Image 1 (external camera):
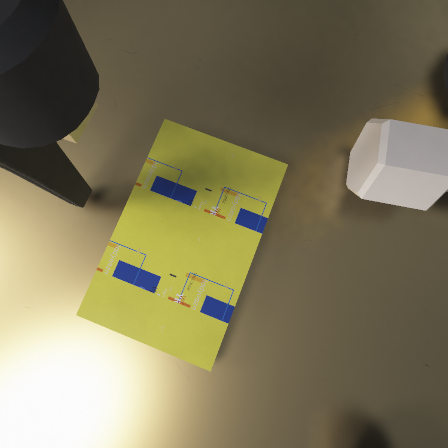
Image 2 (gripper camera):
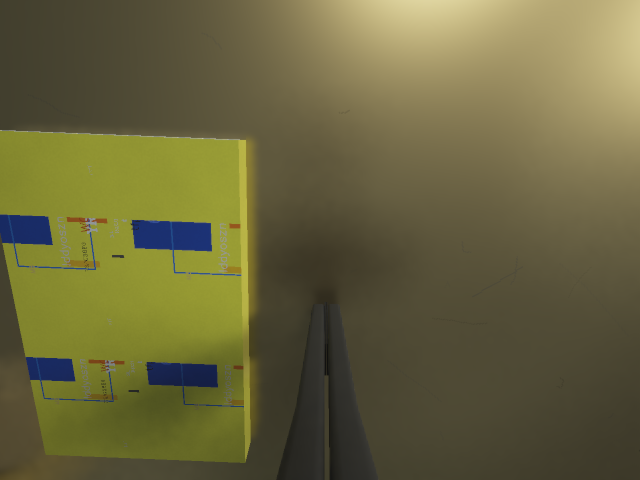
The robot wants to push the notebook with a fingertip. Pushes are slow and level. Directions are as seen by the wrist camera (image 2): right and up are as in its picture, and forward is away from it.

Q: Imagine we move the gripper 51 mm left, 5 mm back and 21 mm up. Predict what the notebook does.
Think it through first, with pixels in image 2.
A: The push goes from [326, 316] to [204, 269].
In image 2, it goes mostly left.
The center of mass is at [137, 311].
The push's line passes above the center of mass.
Pushing left, above the center of mass, turns it counterclockwise.
Answer: It slides, and turns counterclockwise by about 10° (seen from above).

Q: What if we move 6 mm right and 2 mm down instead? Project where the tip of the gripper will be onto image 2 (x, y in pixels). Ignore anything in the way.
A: [340, 321]
